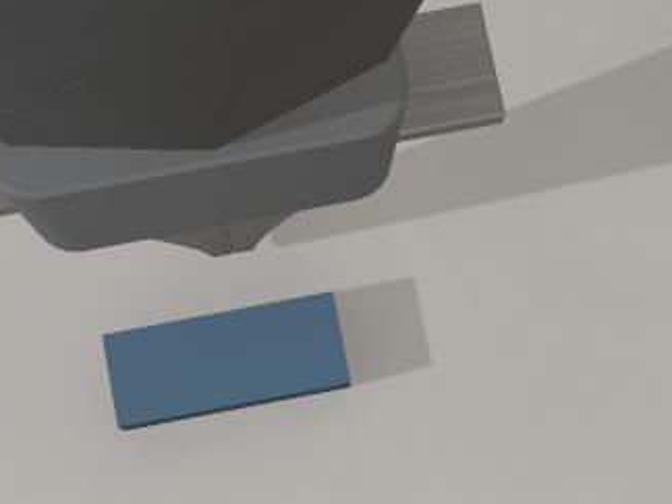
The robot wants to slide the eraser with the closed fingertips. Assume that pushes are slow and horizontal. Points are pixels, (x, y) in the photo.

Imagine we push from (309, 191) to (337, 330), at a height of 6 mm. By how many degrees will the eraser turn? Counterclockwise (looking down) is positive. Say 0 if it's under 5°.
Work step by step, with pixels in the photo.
In the photo, it goes mostly down.
The center of mass is at (227, 361).
The push's line passes right of the center of mass.
Pushing down, right of the center of mass, turns it clockwise.
Answer: -22
